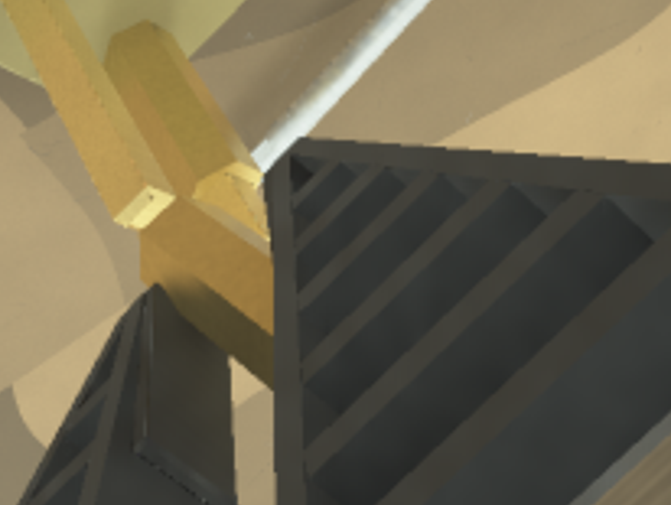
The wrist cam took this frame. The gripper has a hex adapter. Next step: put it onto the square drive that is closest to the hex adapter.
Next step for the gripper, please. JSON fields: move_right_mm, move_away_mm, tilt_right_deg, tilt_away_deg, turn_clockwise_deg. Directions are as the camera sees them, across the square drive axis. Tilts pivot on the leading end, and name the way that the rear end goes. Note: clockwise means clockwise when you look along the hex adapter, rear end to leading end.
{"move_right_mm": -1.5, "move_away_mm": -0.7, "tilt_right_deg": -15, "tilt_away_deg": 16, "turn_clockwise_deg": 7}
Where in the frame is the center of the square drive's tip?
(150, 217)
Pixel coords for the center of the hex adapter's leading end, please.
(178, 241)
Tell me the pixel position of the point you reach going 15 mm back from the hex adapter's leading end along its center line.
(249, 295)
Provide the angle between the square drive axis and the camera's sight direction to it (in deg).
53°
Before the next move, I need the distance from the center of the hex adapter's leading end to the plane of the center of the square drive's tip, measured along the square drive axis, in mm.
4.8 mm
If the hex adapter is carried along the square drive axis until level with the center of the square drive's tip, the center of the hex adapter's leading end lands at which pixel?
(162, 213)
